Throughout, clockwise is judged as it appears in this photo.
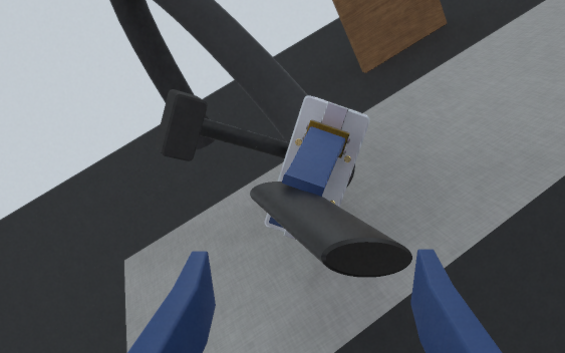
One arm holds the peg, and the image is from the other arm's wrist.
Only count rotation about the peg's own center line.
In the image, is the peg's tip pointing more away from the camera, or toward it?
toward
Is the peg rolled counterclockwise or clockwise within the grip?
counterclockwise
